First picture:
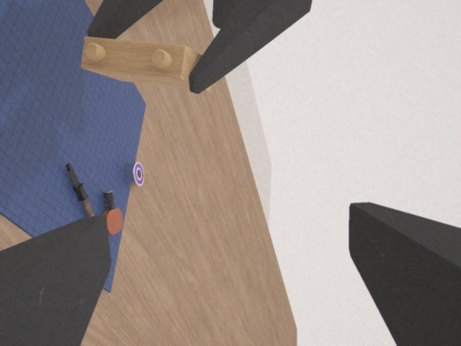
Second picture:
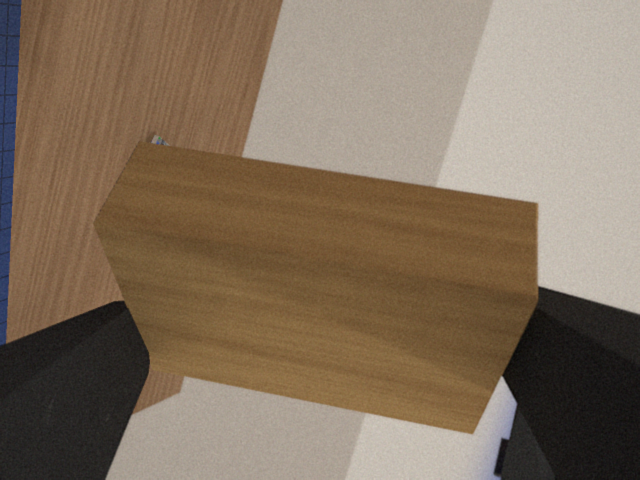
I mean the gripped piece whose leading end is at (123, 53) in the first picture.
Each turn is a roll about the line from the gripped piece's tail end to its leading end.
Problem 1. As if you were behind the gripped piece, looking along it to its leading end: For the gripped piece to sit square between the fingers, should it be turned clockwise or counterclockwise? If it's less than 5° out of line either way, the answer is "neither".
counterclockwise

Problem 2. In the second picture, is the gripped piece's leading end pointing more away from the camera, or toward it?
away
